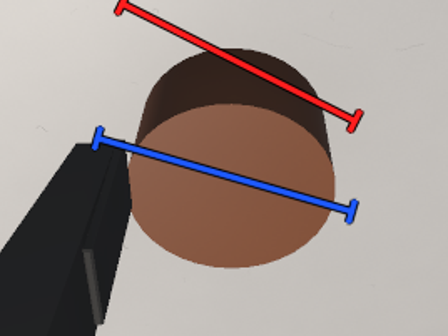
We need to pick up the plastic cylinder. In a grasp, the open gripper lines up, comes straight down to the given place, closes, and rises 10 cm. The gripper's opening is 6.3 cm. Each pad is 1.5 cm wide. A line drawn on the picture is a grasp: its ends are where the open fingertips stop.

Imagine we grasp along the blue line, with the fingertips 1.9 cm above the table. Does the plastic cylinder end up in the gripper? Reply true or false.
true
